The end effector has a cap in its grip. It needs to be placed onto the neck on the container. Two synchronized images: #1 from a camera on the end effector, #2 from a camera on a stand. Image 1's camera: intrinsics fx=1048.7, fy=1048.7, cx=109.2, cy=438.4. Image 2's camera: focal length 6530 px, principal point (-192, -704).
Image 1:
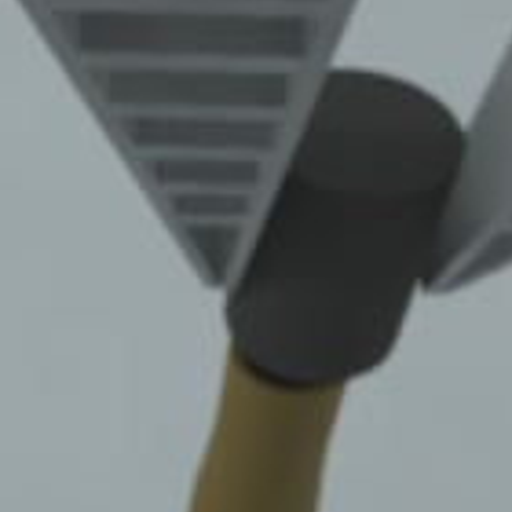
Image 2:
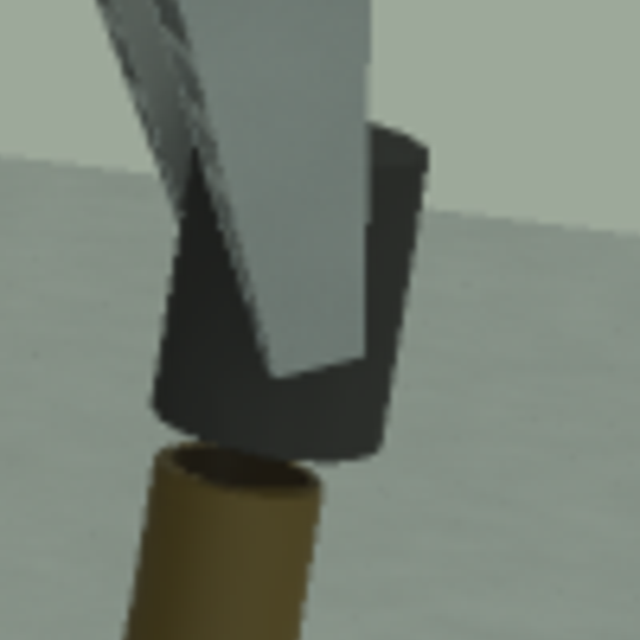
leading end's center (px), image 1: (310, 318)
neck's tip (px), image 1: (291, 351)
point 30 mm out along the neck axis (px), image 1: (337, 161)
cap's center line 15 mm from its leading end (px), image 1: (333, 227)
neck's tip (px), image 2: (239, 468)
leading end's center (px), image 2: (265, 426)
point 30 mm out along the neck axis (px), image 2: (289, 162)
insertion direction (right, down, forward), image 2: [-0.15, 0.98, 0.10]
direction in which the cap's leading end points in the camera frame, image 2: [-0.15, 0.98, 0.10]
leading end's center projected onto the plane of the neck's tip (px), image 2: (257, 475)
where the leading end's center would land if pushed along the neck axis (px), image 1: (303, 343)
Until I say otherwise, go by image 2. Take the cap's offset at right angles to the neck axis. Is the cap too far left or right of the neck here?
right
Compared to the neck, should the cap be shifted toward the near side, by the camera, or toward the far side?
Toward the far side, 1.3 mm.
